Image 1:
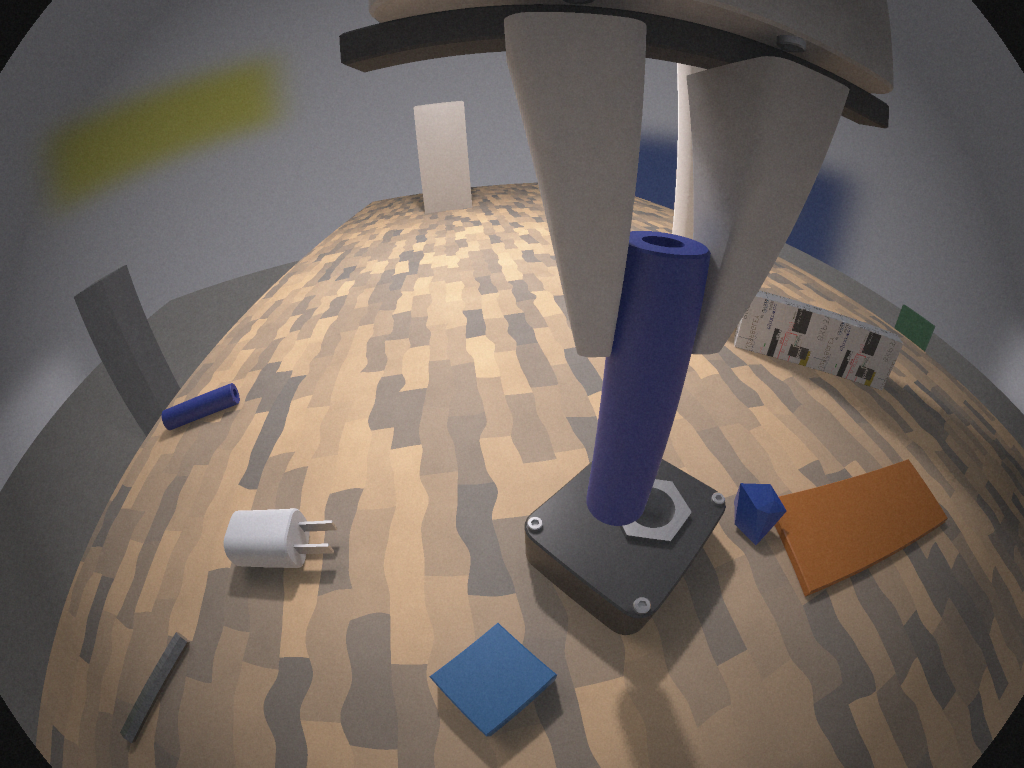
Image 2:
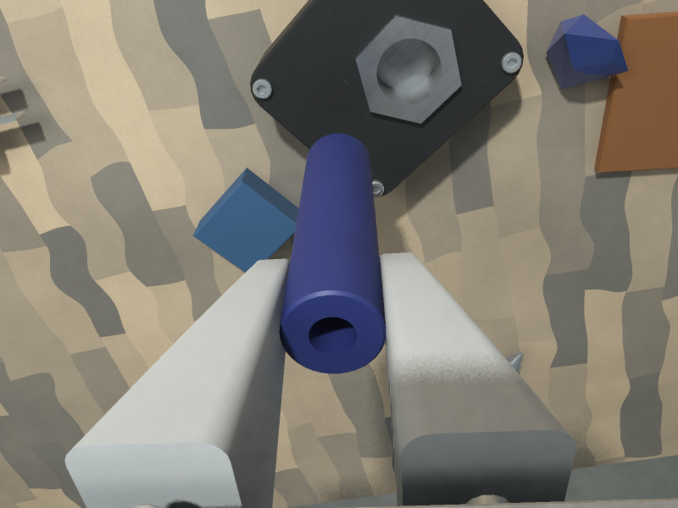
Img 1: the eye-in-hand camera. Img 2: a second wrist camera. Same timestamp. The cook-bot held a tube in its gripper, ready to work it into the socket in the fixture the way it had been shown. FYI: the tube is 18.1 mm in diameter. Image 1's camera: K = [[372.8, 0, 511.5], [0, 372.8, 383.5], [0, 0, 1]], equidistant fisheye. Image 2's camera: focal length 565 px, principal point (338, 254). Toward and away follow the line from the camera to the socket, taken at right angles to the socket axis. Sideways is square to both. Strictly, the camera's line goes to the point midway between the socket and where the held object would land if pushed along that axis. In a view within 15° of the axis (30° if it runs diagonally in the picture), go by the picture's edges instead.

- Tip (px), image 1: (616, 500)
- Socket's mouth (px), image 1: (651, 506)
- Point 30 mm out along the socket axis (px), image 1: (669, 456)
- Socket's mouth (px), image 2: (409, 72)
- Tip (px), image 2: (338, 164)
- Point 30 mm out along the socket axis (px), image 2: (419, 101)
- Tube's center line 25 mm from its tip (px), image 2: (337, 203)
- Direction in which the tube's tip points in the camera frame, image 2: [0.01, -0.52, 0.85]
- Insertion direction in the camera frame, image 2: [0.02, -0.53, 0.85]
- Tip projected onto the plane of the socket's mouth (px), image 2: (339, 127)
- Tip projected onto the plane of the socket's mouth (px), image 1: (602, 548)
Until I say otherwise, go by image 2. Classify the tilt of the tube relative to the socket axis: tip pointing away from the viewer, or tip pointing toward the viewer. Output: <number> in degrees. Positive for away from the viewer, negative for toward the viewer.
0
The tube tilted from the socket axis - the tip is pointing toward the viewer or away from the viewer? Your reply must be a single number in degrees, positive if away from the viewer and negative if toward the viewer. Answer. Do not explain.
0
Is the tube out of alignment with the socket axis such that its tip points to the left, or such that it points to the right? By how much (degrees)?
0 degrees
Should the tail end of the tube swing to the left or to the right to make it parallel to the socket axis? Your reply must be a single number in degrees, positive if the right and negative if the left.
0
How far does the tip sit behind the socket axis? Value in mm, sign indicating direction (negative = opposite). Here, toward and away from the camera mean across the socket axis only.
14.4
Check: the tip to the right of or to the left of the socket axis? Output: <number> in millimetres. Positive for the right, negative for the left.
-24.0
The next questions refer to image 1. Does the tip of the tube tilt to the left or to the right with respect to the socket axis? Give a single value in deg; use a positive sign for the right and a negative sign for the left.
0
